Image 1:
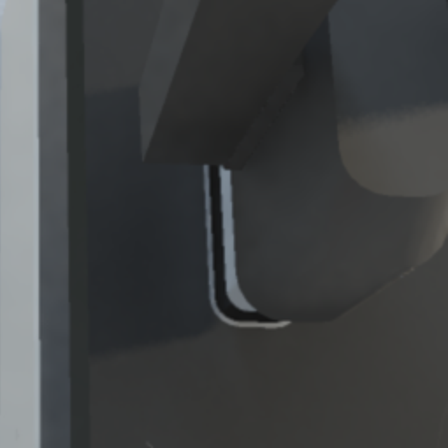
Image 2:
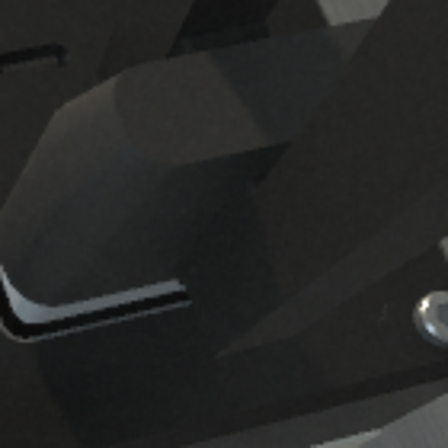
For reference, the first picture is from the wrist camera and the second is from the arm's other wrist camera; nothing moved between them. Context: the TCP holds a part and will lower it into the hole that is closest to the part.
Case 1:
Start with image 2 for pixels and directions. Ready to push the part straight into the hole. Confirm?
Yes. It's lined up and straight, so push it straight in.
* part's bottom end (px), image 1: (257, 180)
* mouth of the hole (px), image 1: (248, 191)
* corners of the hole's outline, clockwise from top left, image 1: (203, 66), (280, 68), (297, 324), (215, 321)
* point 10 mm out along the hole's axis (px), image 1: (278, 157)
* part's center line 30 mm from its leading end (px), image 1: (366, 53)
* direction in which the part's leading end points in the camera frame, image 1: [-0.01, 0.32, 0.95]
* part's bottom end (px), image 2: (127, 267)
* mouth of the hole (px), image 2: (118, 279)
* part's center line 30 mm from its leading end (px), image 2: (251, 120)
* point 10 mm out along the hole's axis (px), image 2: (151, 239)
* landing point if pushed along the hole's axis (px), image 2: (117, 279)
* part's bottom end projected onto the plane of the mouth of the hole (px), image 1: (248, 191)
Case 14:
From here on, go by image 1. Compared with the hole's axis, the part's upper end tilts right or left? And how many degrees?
0°
